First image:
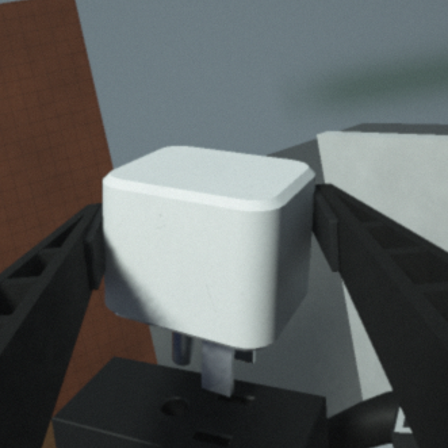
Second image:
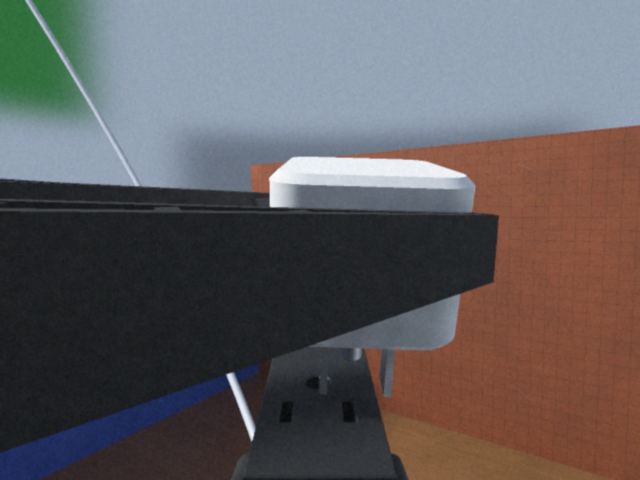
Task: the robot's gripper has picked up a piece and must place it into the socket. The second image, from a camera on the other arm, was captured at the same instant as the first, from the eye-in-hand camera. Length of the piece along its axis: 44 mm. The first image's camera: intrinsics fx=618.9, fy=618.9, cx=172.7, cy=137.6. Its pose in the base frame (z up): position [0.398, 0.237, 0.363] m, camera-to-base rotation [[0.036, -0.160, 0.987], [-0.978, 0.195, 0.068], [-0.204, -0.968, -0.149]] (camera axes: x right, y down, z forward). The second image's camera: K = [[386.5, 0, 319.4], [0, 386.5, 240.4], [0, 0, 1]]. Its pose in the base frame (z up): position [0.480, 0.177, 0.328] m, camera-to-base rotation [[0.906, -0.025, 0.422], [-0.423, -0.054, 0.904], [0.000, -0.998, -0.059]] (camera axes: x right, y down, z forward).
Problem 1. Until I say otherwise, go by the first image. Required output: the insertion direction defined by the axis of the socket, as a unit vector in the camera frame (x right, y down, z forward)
[0.10, 0.97, 0.20]

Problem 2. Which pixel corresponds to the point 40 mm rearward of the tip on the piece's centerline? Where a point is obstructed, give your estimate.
[211, 190]

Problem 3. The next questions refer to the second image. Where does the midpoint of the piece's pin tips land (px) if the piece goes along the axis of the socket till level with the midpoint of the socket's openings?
[352, 392]

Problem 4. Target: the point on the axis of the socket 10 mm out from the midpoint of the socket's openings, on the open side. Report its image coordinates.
[317, 352]

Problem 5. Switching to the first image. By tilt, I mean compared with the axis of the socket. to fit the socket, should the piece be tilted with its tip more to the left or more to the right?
right

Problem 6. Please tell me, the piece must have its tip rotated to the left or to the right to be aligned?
To the right.

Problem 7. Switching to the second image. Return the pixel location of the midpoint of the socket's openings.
[317, 395]

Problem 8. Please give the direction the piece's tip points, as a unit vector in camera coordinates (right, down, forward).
[-0.03, 0.96, 0.28]

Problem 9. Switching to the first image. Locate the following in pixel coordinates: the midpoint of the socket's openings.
[200, 411]

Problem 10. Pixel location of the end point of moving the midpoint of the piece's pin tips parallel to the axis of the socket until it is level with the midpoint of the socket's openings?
[209, 389]

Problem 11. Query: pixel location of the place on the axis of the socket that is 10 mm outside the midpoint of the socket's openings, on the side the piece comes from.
[195, 367]

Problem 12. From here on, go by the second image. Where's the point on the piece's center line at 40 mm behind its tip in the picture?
[363, 189]

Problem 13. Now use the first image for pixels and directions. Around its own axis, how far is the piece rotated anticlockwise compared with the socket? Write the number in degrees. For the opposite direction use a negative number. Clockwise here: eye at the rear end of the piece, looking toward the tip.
-1

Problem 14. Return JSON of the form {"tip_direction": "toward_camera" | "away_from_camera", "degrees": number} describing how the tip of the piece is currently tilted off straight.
{"tip_direction": "away_from_camera", "degrees": 2}

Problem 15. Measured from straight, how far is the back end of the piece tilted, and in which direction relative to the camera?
2°, toward the camera

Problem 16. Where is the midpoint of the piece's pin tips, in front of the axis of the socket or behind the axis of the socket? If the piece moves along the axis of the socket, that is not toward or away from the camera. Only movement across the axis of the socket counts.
behind

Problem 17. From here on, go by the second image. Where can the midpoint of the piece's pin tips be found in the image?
[352, 371]

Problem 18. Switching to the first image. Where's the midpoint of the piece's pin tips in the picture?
[207, 368]
